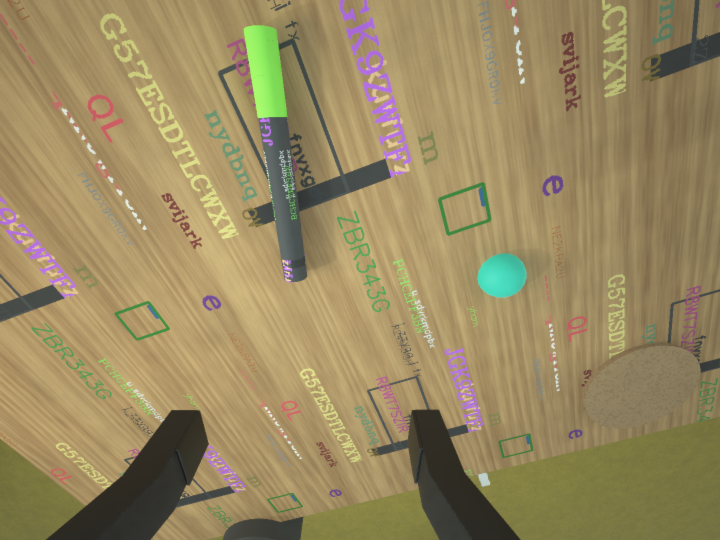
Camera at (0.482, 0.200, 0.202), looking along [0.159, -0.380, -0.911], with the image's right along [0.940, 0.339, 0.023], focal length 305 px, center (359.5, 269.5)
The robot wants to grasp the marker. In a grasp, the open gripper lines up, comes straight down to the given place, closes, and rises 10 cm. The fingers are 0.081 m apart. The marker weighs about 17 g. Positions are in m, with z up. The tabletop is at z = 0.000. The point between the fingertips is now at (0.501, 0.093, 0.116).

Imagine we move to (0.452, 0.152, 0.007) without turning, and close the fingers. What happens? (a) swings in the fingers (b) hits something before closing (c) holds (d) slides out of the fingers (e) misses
c
